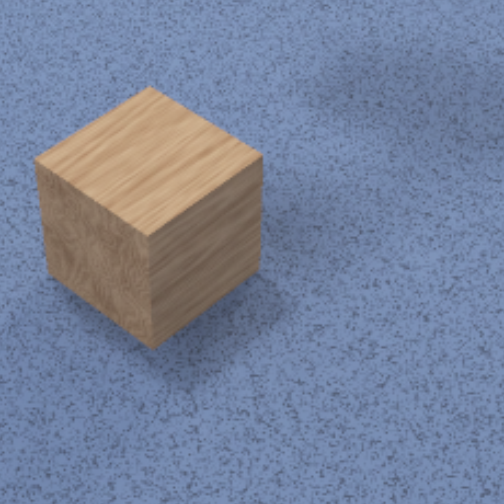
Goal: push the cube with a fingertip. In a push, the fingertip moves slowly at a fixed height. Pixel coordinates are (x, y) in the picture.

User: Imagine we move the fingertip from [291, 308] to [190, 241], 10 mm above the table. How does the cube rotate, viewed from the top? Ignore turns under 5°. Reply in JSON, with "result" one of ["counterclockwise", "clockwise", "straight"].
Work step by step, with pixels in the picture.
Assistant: In the picture, it goes mostly left.
The center of mass is at [151, 216]. Projected to the push's height, it's at [153, 253].
The push's line passes above the center of mass.
Pushing left, above the center of mass, turns it counterclockwise.
Answer: {"result": "counterclockwise"}
